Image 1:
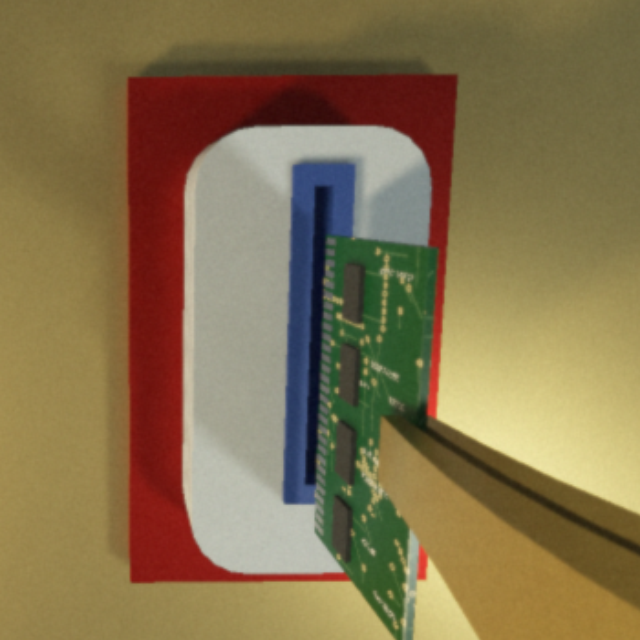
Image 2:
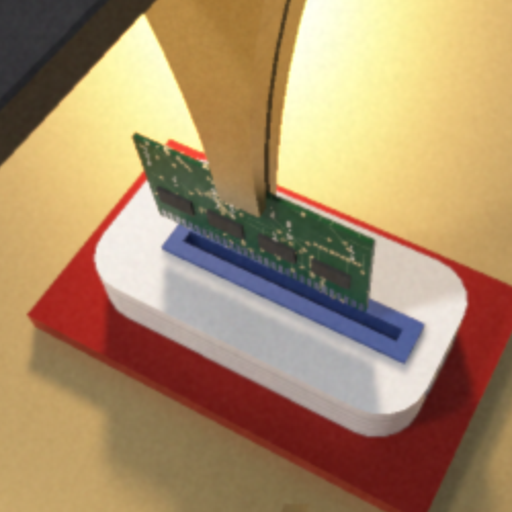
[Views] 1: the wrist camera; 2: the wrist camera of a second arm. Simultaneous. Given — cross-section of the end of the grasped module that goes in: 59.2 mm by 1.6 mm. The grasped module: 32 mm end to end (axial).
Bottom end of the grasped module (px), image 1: x=323, y=387
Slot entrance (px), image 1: x=318, y=340
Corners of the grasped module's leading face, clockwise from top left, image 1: x=326, y=239, x=334, y=239, x=321, y=526, x=313, y=526
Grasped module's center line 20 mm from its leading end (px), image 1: x=376, y=425
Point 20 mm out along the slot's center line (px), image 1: x=360, y=368
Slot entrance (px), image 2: x=289, y=283
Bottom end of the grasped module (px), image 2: x=260, y=260
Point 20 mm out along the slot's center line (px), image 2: x=287, y=238
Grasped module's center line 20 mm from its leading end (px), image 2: x=253, y=216
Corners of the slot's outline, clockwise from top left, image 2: x=190, y=230, x=403, y=329, x=396, y=341, x=182, y=241
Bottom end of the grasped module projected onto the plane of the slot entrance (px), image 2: x=261, y=269
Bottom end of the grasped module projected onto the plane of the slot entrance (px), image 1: x=315, y=380

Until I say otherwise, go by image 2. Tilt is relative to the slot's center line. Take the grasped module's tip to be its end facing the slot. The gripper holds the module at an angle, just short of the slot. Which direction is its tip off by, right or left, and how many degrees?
Right, 2 degrees

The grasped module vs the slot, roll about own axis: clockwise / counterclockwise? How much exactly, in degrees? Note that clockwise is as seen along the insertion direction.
Clockwise, 1°

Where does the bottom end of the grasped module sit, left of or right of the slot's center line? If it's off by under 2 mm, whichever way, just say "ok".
Left

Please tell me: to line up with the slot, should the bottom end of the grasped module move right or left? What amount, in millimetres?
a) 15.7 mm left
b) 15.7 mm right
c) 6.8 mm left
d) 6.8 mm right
d

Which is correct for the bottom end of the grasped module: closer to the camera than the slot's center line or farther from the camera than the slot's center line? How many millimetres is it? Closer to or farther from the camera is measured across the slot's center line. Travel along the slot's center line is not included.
Farther, 4.7 mm

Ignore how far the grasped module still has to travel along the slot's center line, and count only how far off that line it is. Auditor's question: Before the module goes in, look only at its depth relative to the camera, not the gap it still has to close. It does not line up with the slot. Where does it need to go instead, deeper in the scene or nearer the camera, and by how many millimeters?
Nearer the camera, 4.7 mm

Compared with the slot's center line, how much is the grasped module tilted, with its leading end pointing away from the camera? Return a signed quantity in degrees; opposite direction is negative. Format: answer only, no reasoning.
4

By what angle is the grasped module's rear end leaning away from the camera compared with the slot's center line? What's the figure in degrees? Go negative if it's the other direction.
-4

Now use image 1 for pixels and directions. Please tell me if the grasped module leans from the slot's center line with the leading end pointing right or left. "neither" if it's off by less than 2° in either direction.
Left

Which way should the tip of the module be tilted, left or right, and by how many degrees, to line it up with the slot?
Right, 4 degrees
